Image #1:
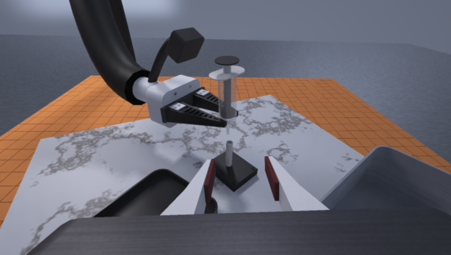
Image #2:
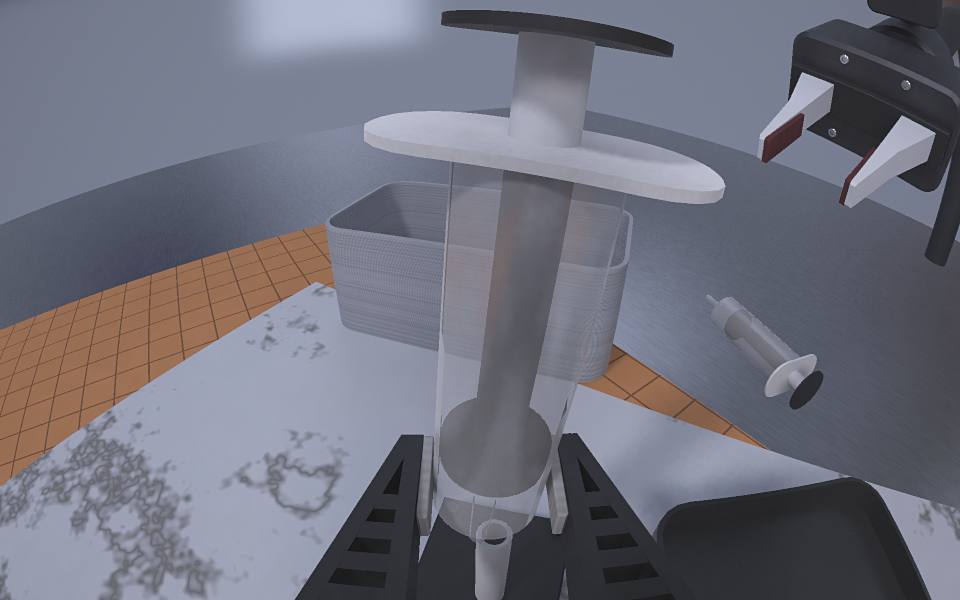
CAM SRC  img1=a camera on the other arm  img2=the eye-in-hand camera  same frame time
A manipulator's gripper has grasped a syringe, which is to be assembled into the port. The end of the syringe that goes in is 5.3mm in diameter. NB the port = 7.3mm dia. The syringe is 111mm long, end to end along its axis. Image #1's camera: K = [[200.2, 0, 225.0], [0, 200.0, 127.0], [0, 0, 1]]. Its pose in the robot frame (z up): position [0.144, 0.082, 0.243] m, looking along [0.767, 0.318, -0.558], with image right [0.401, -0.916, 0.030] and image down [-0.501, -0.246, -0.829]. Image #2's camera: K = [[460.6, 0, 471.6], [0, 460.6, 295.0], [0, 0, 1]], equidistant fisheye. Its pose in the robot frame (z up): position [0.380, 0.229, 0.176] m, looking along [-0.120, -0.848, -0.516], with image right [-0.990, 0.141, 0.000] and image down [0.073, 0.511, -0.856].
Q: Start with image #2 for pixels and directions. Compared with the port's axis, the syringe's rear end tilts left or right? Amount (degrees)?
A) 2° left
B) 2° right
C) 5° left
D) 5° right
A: D

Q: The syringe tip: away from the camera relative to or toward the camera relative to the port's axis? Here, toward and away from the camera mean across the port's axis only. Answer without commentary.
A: toward

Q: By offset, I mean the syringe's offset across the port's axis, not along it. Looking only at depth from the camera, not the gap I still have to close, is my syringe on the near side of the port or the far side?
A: It's on the near side.

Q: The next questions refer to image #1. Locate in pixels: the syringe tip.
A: (227, 133)

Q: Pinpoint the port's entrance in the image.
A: (229, 142)

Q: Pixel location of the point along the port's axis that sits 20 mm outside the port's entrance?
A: (230, 131)

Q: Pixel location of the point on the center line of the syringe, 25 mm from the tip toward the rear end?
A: (227, 120)

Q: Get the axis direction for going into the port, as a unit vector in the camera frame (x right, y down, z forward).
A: [-0.03, 0.83, 0.56]

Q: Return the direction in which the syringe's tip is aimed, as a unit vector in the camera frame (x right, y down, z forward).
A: [0.02, 0.79, 0.61]

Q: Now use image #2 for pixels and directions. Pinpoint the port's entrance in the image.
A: (494, 533)

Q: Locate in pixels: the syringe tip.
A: (477, 535)

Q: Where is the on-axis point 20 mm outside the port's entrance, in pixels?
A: (497, 495)

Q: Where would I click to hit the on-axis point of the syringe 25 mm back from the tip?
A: (488, 481)

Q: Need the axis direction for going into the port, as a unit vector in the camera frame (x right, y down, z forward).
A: [0.00, 0.86, 0.52]

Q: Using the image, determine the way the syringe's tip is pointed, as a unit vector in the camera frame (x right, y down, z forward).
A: [-0.08, 0.85, 0.52]

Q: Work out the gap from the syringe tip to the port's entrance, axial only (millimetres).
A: 10.3 mm

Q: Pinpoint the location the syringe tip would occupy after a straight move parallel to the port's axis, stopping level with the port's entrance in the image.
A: (477, 553)

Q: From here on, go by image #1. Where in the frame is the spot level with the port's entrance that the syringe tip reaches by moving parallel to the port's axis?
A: (227, 139)

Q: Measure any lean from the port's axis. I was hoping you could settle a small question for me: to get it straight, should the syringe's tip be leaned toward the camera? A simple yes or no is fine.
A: Yes
